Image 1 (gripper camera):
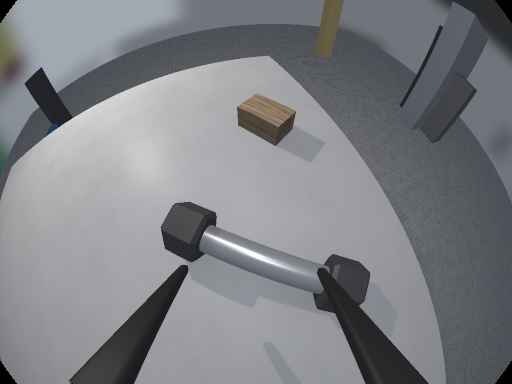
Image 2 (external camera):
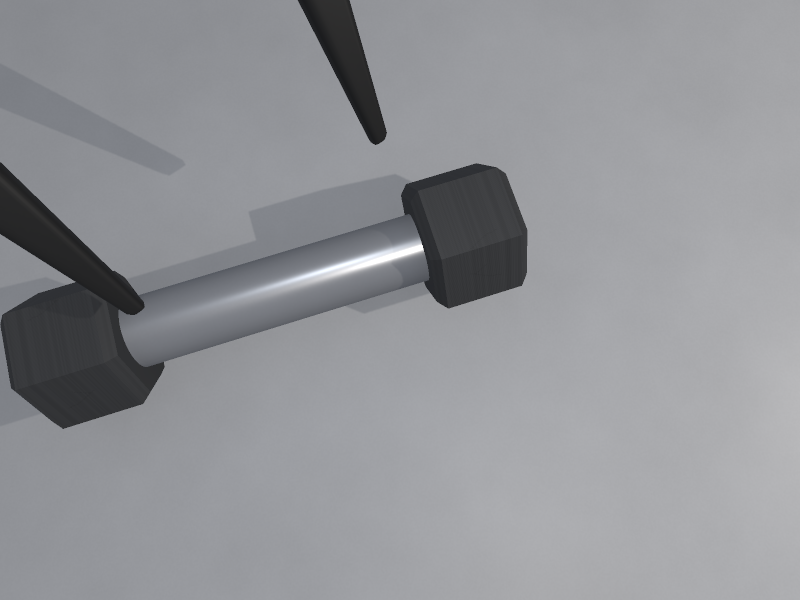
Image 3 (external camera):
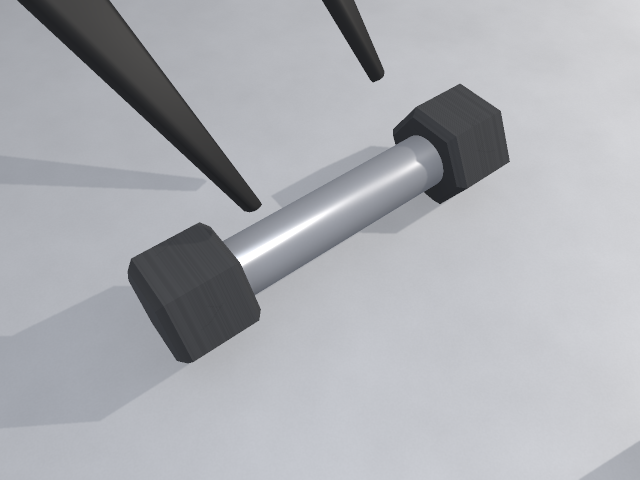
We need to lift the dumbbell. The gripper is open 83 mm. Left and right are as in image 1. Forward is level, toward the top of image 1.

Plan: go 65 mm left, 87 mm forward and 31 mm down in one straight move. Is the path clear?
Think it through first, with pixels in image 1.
Path of the gripper's tip: (252, 272) to (187, 179)
Height above the table: 49 mm to 18 mm
After 31 mm, a finger hits the dumbbell at (172, 235).
Answer: No
